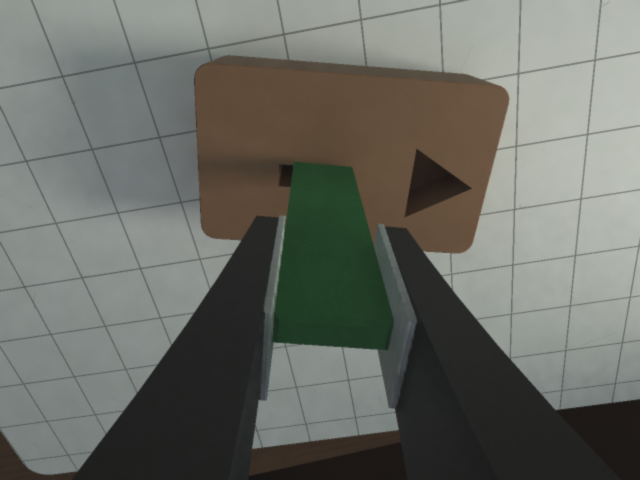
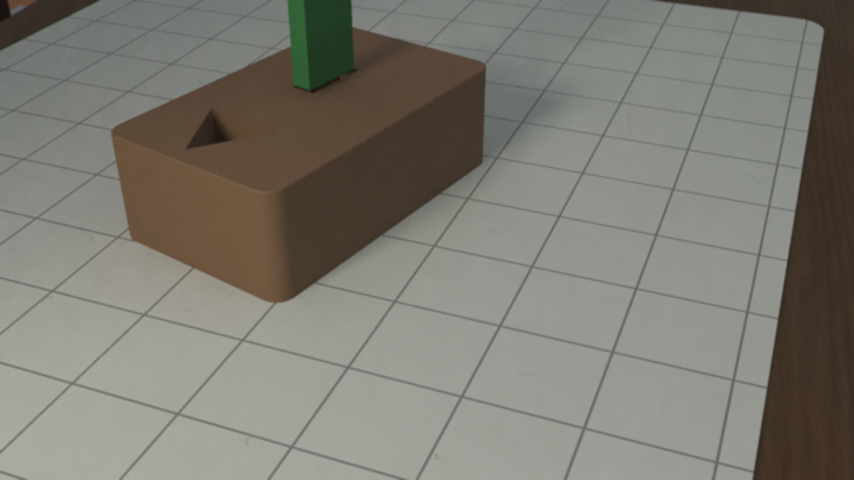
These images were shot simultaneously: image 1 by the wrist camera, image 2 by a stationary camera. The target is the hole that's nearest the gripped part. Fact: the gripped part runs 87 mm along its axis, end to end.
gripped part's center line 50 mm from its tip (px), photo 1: (326, 236)
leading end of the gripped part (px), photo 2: (324, 79)
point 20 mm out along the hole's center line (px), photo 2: (323, 14)
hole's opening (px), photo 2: (326, 78)
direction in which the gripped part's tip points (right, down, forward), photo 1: [-0.01, -0.44, 0.90]
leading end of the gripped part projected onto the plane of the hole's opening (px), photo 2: (325, 84)
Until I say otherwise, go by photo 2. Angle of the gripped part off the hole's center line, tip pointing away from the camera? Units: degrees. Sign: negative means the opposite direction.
0
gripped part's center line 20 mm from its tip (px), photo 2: (320, 14)
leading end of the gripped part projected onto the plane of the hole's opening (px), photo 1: (322, 170)
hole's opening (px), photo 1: (309, 177)
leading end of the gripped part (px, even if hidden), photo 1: (322, 172)
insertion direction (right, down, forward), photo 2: [0.00, 0.84, 0.54]
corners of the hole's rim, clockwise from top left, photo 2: (292, 86), (339, 63), (359, 69), (313, 93)
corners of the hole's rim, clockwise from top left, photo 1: (279, 164), (341, 168), (339, 190), (278, 186)
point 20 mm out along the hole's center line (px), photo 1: (309, 198)
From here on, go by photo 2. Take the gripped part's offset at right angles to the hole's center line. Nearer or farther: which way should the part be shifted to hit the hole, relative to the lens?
Farther
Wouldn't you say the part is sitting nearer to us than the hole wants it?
Yes
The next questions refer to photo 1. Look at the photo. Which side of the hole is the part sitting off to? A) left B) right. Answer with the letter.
B
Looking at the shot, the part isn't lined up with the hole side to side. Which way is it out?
Right
